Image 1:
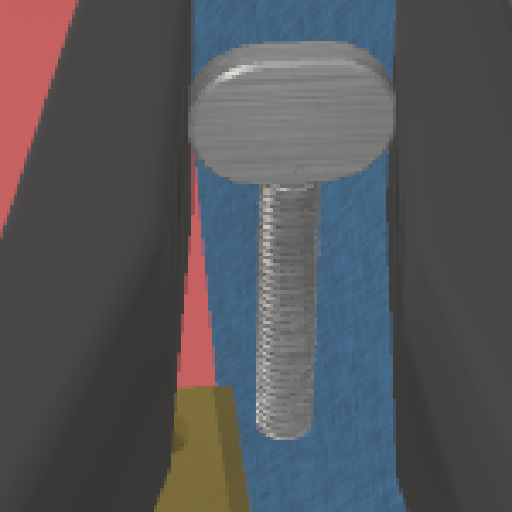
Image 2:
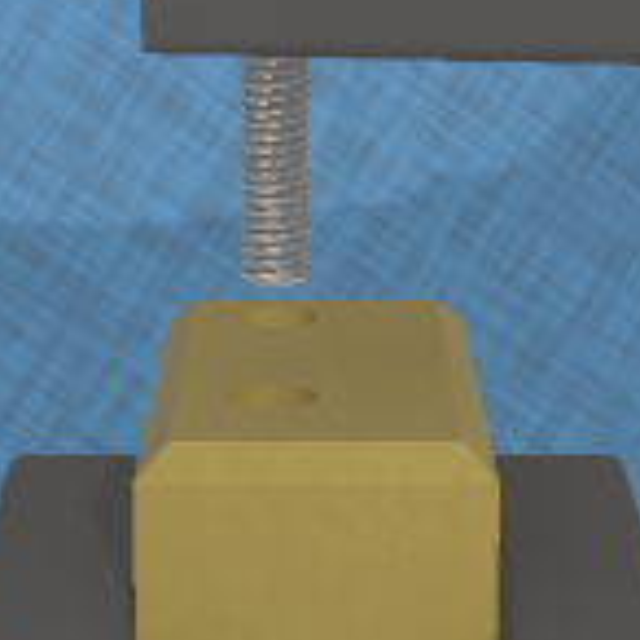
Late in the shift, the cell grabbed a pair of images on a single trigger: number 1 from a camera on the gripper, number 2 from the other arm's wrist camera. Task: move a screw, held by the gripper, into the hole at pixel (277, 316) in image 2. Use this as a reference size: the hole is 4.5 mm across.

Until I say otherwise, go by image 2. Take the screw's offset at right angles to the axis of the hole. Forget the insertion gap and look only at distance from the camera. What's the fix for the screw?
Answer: Move it toward the camera.

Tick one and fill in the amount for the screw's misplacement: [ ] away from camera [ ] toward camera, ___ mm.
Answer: Away from camera, 8.7 mm

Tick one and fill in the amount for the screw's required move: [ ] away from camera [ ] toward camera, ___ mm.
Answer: Toward camera, 8.7 mm
